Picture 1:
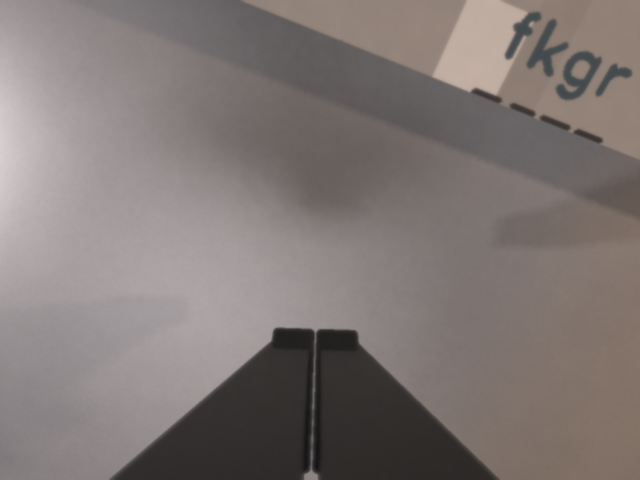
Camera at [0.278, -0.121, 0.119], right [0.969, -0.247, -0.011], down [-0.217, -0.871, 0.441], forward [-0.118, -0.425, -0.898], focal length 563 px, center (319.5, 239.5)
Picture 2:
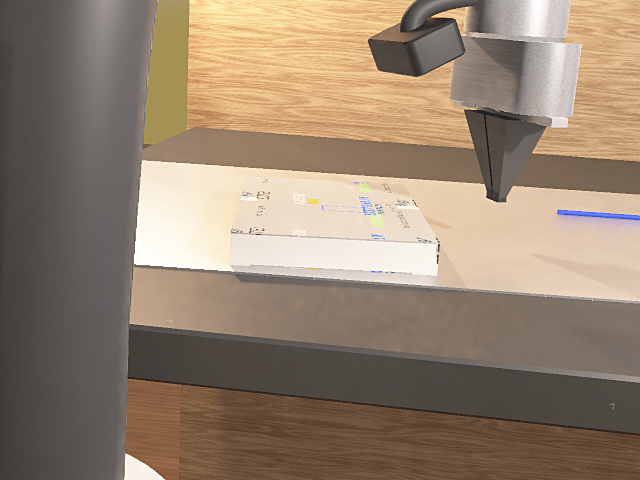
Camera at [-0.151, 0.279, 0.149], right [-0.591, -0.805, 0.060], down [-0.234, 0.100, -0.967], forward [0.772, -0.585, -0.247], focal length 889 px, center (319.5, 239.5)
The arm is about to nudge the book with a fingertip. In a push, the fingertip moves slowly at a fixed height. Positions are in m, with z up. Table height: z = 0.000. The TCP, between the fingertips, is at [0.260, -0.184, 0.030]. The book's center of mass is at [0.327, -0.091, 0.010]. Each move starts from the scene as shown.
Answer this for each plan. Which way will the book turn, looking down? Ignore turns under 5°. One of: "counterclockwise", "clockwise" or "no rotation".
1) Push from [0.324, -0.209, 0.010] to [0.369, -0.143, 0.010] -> counterclockwise
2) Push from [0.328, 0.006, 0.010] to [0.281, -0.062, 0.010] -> counterclockwise
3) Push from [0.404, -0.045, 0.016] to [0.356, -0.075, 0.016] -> no rotation
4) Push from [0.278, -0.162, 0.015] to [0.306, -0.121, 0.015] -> no rotation
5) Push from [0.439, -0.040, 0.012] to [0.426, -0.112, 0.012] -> clockwise
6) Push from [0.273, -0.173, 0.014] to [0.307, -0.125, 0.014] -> no rotation
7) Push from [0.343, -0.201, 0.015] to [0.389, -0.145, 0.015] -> counterclockwise
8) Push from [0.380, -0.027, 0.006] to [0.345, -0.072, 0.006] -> no rotation
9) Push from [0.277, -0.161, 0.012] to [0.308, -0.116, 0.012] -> no rotation
